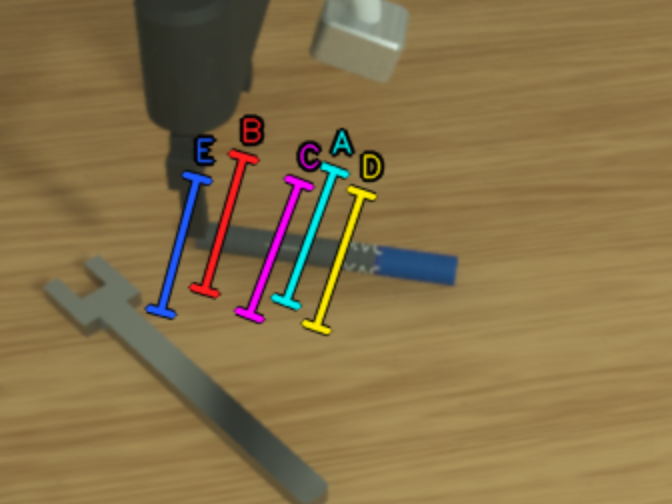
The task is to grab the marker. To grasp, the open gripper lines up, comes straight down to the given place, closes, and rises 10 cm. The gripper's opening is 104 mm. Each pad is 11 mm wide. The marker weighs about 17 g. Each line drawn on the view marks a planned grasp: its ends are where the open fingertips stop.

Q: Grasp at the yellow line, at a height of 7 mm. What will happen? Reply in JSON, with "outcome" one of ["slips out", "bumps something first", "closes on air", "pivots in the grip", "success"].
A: {"outcome": "success"}
